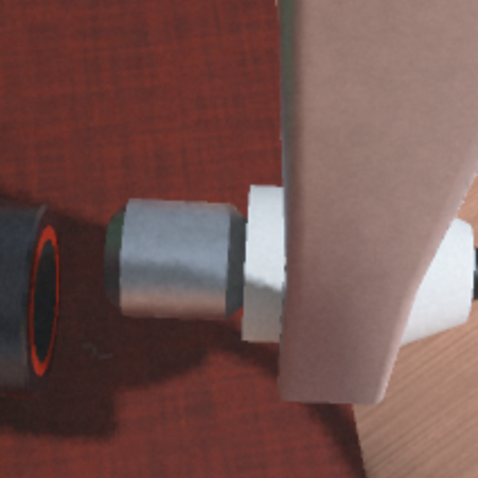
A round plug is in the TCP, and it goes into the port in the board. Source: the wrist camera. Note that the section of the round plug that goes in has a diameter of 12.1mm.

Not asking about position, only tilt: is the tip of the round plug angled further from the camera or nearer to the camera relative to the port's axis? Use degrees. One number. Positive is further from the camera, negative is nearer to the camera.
0
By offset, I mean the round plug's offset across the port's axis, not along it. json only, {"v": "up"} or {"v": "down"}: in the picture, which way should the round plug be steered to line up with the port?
{"v": "down"}
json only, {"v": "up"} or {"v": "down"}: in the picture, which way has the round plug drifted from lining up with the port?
{"v": "up"}
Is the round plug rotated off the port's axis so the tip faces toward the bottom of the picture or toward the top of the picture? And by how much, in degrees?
0°
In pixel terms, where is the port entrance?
[44, 300]
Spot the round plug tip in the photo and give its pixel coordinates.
[110, 256]
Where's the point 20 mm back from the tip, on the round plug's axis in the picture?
[305, 265]
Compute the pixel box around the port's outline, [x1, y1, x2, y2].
[32, 239, 56, 362]
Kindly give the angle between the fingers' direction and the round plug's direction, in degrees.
90
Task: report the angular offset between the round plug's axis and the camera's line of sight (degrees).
83
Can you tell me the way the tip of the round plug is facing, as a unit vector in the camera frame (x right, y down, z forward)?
[-1.00, -0.05, -0.06]
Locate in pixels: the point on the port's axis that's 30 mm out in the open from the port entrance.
[337, 313]
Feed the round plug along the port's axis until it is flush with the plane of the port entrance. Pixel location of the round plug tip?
[47, 253]
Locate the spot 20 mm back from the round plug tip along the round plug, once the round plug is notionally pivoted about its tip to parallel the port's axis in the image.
[305, 265]
